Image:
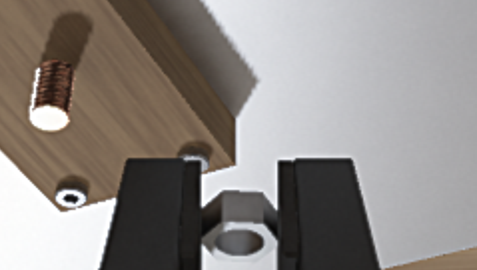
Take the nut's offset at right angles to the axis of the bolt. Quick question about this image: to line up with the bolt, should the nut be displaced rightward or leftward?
It should be displaced leftward.
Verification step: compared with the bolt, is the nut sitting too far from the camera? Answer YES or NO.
NO
